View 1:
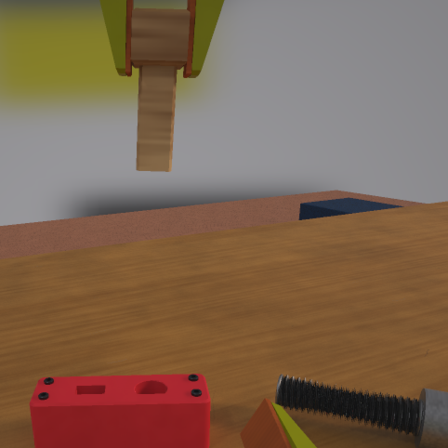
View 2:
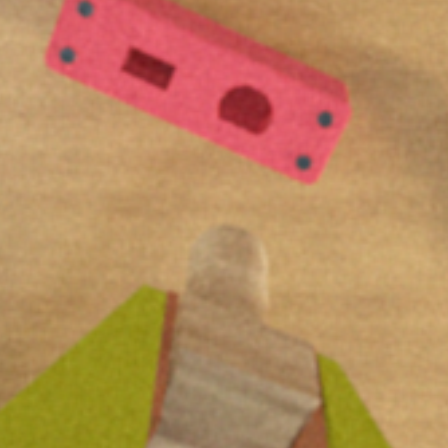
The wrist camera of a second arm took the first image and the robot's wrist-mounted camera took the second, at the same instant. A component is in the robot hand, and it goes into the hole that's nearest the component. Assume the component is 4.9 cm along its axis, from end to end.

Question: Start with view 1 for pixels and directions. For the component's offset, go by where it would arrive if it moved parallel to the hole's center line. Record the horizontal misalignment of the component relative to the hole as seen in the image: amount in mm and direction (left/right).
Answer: 2.9 mm right

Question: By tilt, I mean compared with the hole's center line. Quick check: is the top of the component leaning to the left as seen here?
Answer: No.

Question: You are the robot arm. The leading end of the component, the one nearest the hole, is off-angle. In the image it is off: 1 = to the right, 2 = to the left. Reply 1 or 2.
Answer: 2
